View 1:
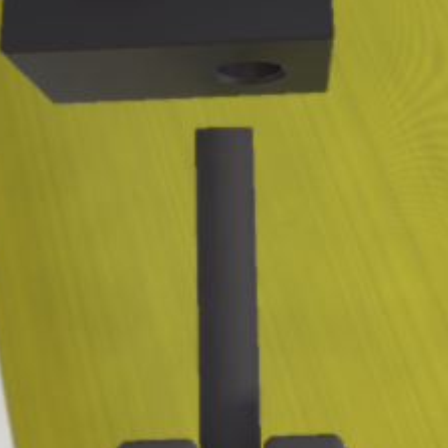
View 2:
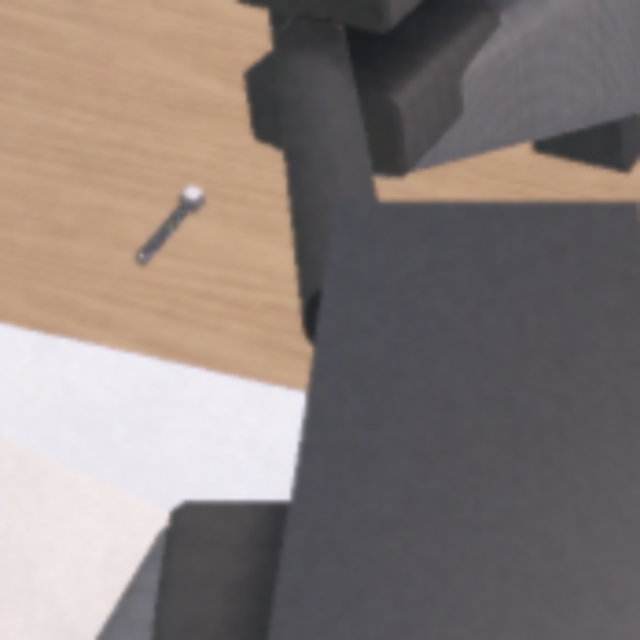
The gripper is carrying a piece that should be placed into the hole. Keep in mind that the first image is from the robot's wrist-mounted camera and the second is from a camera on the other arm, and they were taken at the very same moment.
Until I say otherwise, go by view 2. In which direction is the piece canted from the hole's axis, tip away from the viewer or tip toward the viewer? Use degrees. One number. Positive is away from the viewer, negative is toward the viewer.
-2
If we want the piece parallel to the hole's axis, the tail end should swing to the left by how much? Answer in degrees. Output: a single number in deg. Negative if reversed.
-10
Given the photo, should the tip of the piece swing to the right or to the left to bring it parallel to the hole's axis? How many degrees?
10 degrees left
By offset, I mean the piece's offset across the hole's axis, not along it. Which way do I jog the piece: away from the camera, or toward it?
toward
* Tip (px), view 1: [223, 128]
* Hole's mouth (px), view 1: [249, 73]
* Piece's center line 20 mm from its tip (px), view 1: [227, 315]
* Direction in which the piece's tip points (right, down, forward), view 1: [-0.02, -0.99, 0.16]
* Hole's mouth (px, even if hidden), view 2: [479, 311]
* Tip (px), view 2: [351, 317]
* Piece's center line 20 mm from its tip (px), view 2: [325, 151]
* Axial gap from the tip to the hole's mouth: 0.0036 m
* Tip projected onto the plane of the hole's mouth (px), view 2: [346, 356]
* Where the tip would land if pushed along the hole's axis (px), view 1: [223, 97]
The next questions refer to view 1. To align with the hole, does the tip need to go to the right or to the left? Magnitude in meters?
0.0029 m right
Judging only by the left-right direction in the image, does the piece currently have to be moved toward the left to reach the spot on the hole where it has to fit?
No
